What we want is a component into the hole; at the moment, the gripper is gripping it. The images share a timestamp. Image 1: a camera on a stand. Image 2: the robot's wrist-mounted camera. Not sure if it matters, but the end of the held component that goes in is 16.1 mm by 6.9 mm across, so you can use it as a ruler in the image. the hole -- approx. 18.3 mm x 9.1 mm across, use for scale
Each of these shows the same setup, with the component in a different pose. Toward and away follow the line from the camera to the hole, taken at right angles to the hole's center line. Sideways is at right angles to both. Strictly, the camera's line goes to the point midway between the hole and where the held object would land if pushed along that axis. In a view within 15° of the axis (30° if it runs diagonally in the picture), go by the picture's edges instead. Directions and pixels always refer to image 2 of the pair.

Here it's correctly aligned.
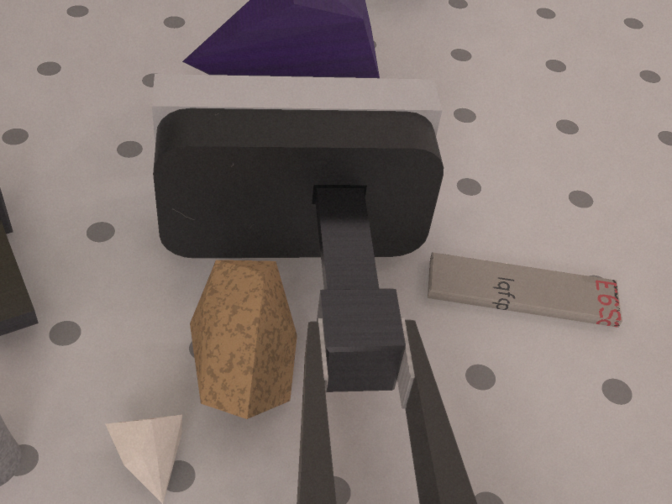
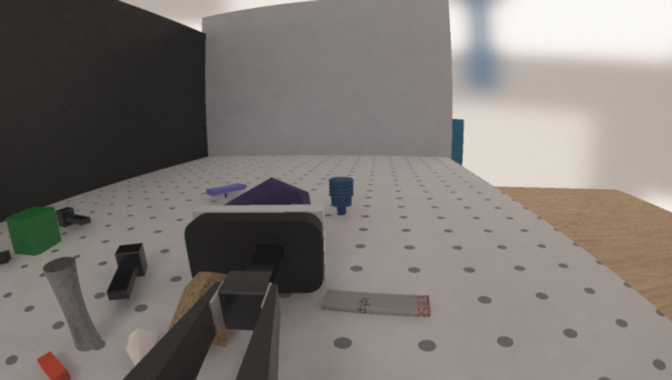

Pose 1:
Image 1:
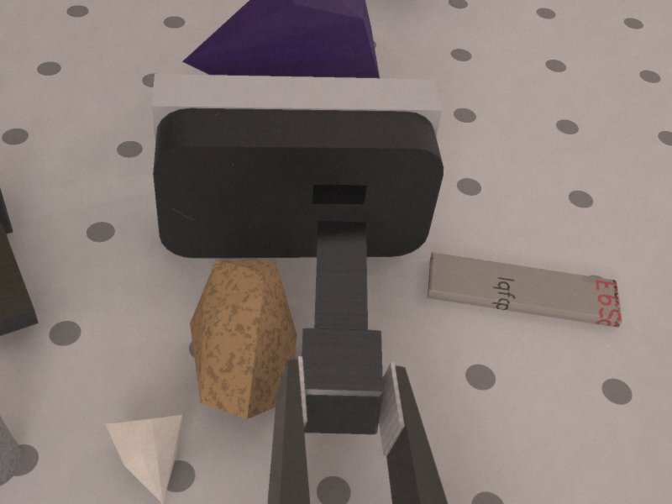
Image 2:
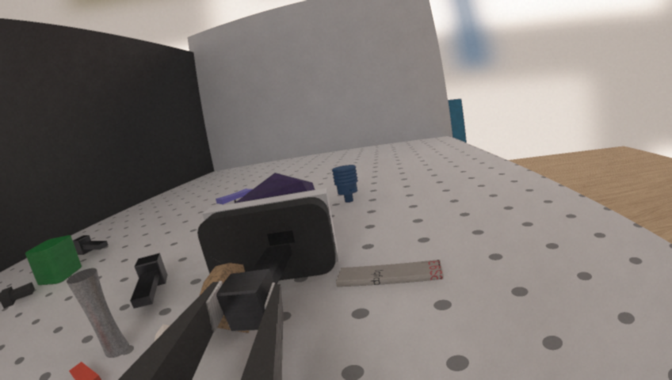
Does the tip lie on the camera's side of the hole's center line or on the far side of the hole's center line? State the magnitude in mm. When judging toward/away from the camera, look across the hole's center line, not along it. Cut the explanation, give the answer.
Far side, 3.3 mm

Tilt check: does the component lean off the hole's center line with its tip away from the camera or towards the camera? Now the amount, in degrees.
Towards, 2.9°

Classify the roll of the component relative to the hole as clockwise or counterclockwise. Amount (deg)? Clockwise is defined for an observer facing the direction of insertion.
Counterclockwise, 3.1°
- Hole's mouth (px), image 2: (280, 238)
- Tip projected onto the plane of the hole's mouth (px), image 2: (282, 243)

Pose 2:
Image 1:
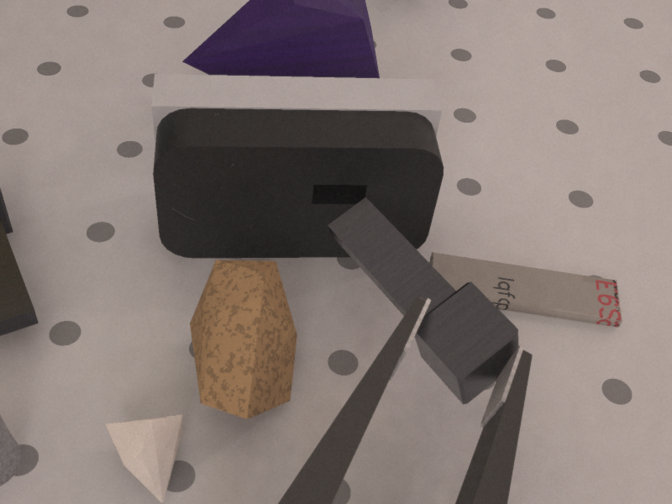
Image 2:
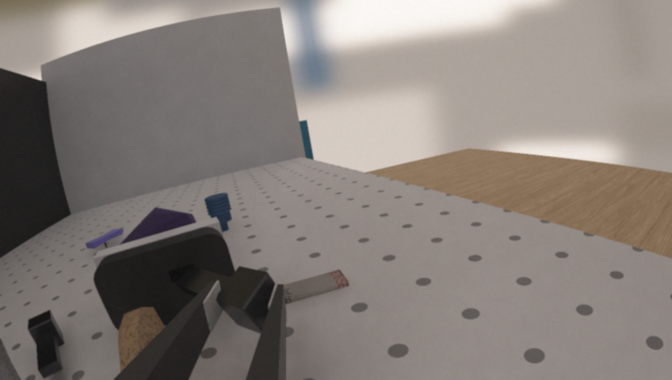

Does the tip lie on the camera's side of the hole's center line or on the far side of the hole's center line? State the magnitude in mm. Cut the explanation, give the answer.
Camera's side, 0.4 mm

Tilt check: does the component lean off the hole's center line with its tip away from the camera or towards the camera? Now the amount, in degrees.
Away, 6.6°

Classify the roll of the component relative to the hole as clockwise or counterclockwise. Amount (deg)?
Counterclockwise, 20.7°
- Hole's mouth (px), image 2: (182, 273)
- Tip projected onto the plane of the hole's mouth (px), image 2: (185, 272)

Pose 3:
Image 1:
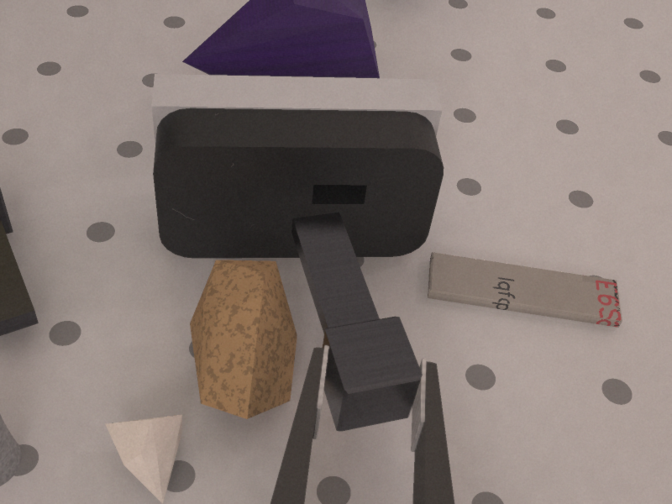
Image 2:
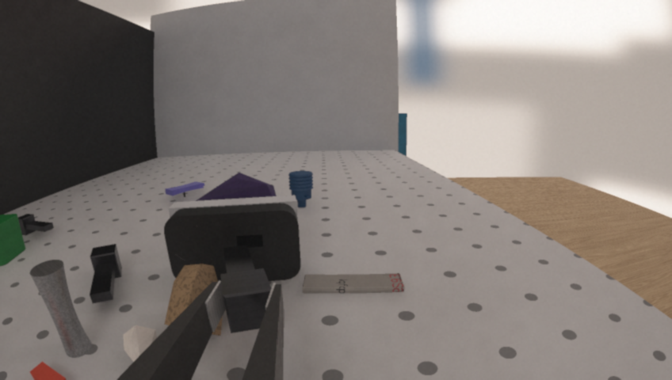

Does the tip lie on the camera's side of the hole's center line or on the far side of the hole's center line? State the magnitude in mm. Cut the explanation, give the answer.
Far side, 4.2 mm

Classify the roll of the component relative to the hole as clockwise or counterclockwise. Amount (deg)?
Clockwise, 0.2°
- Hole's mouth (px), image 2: (249, 241)
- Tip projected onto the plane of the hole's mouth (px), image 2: (237, 244)

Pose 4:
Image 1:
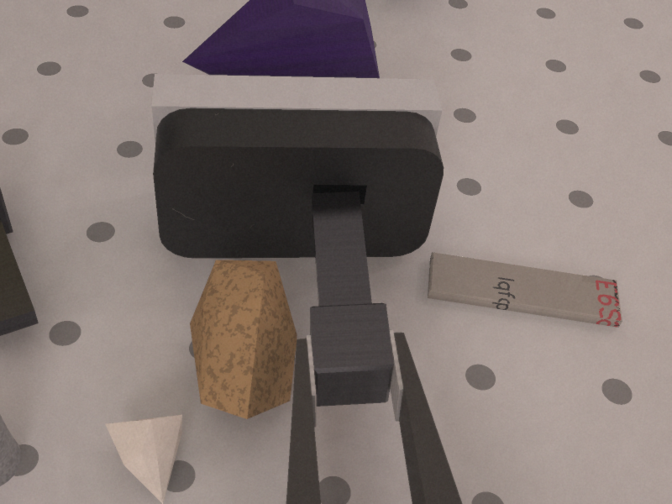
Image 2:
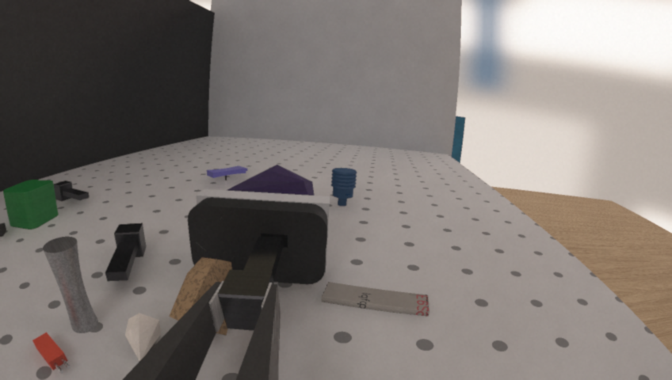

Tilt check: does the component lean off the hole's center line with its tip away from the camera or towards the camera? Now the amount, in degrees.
Towards, 4.5°

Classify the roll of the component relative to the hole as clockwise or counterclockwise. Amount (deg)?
Counterclockwise, 4.2°
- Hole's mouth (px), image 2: (274, 240)
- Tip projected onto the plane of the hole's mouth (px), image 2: (271, 239)
